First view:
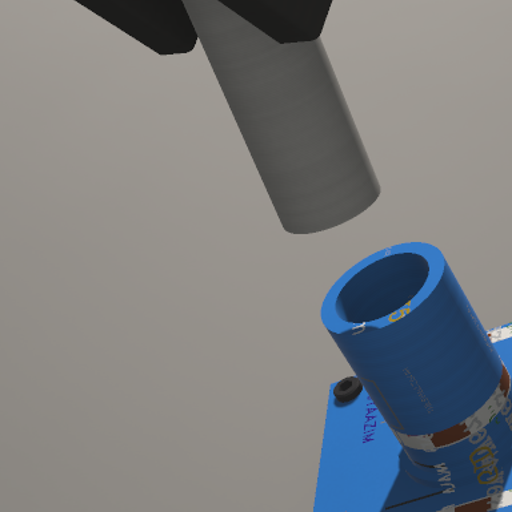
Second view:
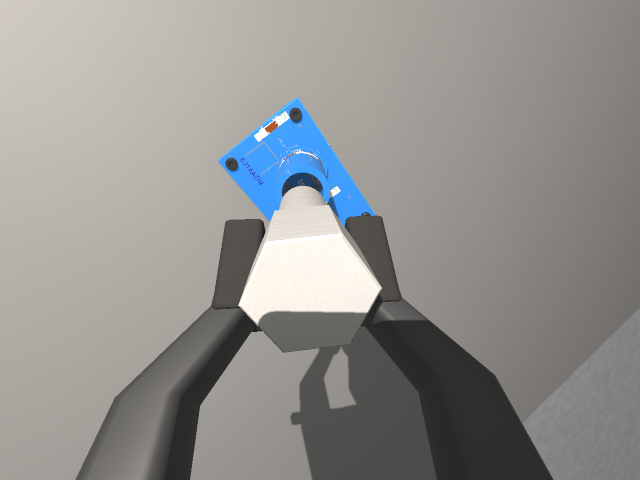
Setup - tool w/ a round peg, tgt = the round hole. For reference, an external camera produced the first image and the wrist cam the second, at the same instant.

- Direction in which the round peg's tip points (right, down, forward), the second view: [-0.07, -0.32, 0.94]
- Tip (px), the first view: (331, 206)
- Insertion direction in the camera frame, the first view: [0.47, 0.72, 0.52]
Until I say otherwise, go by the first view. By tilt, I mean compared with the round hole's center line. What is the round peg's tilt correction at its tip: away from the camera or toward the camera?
The tip needs 5° away from the camera.
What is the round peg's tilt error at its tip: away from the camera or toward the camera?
The tip is off by 5° toward the camera.
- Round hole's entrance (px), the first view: (381, 287)
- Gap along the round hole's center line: 20.0 mm
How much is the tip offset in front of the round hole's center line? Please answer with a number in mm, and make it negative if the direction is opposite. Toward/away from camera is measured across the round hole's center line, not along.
-0.1
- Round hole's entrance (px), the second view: (302, 193)
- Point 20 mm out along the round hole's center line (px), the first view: (333, 205)
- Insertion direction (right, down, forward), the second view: [-0.07, -0.47, 0.88]
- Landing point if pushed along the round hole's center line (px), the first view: (380, 287)
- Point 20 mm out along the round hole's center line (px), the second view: (303, 208)
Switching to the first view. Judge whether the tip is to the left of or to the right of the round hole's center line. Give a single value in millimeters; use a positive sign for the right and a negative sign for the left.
-0.3
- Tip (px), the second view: (303, 209)
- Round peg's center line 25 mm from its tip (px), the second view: (304, 225)
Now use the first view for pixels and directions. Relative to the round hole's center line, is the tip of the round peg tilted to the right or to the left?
Left
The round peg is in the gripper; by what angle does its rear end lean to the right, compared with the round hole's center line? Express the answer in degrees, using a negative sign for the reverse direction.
7
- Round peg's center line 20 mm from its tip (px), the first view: (289, 108)
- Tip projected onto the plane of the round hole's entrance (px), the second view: (302, 193)
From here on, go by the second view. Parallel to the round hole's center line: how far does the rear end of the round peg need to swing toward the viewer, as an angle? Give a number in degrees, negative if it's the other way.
-9
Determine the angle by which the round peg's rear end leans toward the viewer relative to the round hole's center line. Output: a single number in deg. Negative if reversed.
9
